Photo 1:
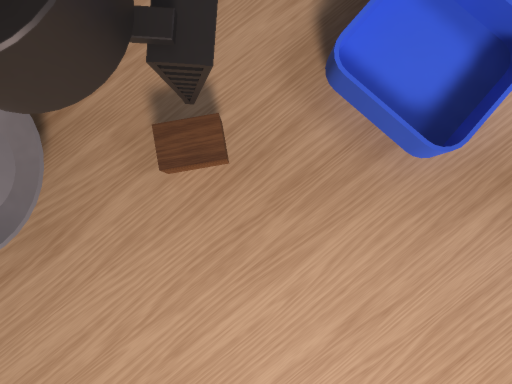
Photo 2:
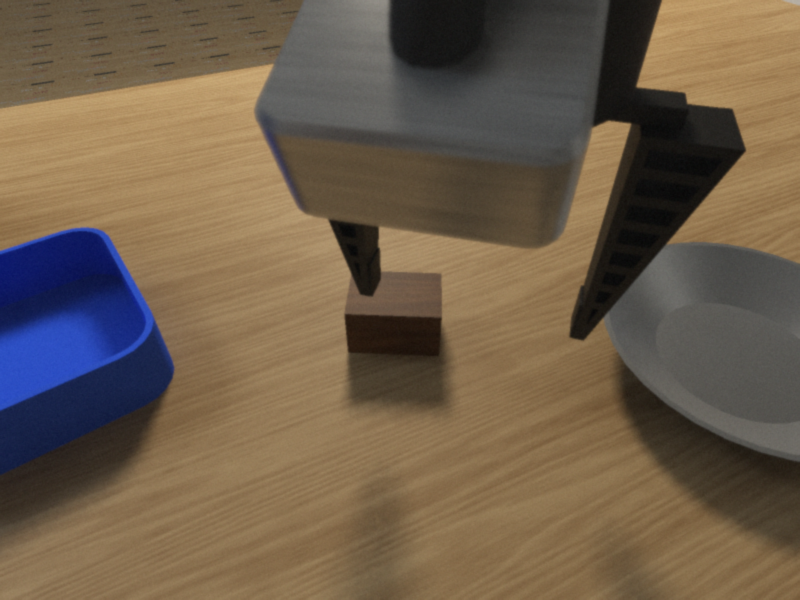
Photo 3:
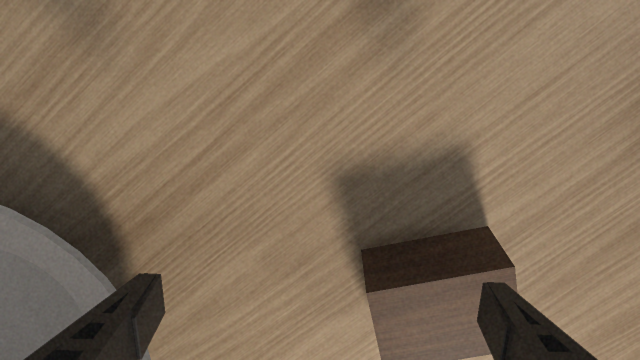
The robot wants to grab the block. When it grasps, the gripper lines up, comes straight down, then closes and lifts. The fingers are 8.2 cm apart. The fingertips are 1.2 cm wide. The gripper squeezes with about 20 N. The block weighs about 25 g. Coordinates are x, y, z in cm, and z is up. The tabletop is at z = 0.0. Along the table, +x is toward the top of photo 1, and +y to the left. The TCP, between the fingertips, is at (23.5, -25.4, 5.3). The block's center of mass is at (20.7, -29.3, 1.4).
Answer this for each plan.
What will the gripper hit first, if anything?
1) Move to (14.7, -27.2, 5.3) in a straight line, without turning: Nothing
